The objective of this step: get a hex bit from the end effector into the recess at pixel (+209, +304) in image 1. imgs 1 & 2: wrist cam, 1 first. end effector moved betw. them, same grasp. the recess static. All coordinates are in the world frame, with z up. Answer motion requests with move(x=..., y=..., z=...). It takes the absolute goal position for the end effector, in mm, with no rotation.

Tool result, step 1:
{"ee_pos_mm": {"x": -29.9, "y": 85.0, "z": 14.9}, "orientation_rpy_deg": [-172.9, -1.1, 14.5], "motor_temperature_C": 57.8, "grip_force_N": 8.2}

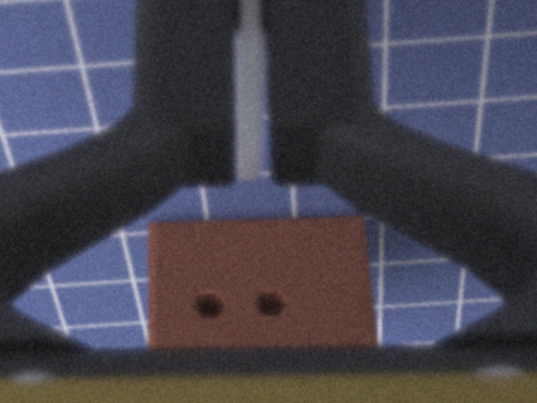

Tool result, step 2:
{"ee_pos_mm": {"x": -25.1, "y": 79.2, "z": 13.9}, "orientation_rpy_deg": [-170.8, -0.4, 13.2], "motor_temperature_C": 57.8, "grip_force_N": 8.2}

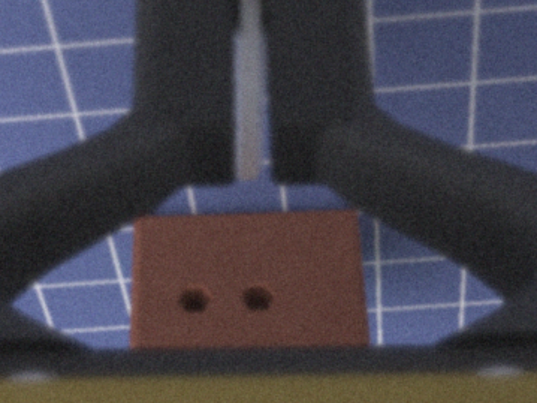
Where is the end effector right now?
{"x": -25.1, "y": 79.2, "z": 13.9}
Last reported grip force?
8.2 N
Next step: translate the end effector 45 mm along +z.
move(x=-25.1, y=79.2, z=58.9)
